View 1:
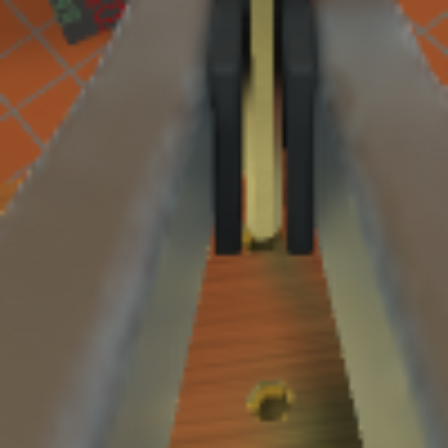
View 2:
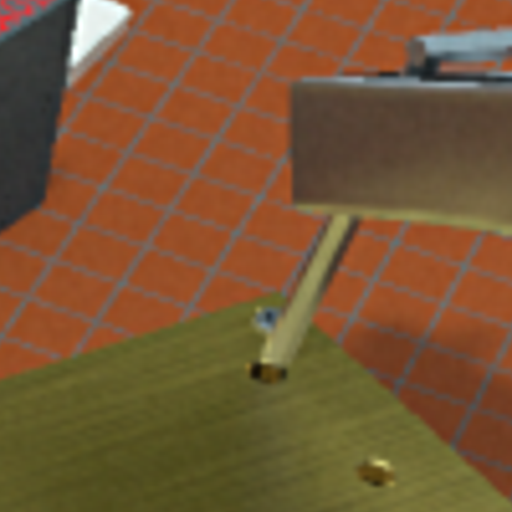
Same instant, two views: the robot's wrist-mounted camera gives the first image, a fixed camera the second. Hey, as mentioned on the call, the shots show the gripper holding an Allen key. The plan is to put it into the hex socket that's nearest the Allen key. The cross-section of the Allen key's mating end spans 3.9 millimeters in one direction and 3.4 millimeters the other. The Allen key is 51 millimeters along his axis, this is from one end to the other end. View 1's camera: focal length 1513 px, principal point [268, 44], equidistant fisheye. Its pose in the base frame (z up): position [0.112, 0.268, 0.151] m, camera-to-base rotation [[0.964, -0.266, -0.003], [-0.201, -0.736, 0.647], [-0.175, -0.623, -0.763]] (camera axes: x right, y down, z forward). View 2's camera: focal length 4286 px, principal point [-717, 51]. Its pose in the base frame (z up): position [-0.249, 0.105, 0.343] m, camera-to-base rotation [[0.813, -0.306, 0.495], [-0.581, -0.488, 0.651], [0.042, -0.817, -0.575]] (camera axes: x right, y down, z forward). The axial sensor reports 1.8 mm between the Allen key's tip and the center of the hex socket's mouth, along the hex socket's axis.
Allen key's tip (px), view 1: [264, 226]
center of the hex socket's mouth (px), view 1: [259, 234]
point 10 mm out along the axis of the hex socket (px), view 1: [243, 186]
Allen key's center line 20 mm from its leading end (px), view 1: [263, 136]
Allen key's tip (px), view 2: [275, 358]
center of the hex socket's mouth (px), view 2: [267, 370]
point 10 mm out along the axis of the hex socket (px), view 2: [281, 308]
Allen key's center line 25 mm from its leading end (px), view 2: [351, 205]
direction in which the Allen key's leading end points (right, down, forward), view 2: [-0.24, 0.78, 0.57]
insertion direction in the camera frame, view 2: [-0.04, 0.82, 0.57]
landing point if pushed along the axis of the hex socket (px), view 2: [273, 370]
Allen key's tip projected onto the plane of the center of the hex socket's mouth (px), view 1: [266, 234]
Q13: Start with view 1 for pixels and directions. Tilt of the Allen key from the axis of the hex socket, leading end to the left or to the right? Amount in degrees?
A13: 8.1 degrees left
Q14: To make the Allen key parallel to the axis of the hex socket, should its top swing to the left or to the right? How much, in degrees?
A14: 8.1 degrees left
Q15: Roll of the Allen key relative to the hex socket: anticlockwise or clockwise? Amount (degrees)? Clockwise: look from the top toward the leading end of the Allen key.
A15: Unclear from this view: somewhere between 14.0 degrees clockwise and 23.0 degrees anticlockwise. I'd look again from closer, or from another side.
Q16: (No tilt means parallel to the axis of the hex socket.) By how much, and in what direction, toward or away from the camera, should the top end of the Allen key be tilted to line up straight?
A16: 8.0° away from the camera
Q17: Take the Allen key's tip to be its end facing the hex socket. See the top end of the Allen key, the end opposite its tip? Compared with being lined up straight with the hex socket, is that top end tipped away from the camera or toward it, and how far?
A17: Toward the camera, 8.0 degrees.
